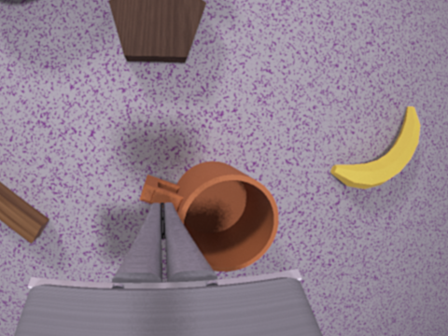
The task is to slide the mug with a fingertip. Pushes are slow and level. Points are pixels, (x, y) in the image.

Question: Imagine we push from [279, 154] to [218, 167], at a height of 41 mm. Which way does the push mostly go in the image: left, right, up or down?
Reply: left

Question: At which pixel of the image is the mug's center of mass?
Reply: [211, 206]

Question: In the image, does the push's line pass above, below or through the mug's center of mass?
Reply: Above it

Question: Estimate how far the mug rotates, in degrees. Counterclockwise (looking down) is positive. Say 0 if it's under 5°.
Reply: 18
